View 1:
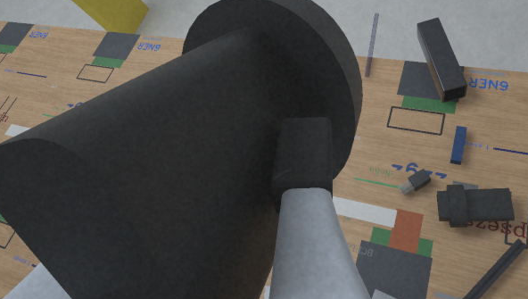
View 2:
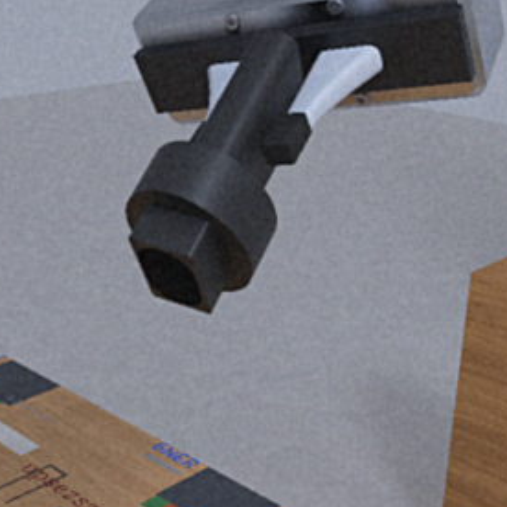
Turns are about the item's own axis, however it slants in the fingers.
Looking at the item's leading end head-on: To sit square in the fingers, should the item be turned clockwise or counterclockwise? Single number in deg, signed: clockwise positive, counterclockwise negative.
-16

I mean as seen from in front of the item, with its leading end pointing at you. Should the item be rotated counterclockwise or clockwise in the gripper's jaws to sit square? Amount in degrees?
Counterclockwise, 16°
